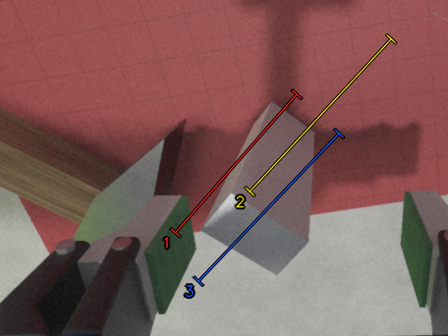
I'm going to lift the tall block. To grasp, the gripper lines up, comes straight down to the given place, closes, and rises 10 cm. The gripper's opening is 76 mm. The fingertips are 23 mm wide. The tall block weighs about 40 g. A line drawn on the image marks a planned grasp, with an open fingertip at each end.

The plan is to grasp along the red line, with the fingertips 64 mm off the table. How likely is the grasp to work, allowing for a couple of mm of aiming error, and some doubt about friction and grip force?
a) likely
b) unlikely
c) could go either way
a
